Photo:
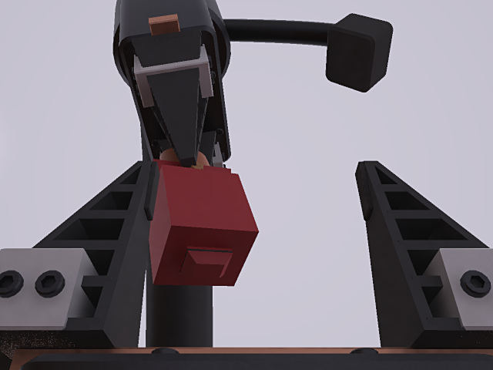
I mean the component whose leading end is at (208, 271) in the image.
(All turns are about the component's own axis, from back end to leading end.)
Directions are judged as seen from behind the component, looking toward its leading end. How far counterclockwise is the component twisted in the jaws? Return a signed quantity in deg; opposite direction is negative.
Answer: +23.7
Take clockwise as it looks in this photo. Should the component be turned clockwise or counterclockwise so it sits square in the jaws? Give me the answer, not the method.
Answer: counterclockwise
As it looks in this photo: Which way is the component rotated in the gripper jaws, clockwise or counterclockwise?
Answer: clockwise
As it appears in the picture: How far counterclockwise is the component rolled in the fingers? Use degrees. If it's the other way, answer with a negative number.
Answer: -23.7
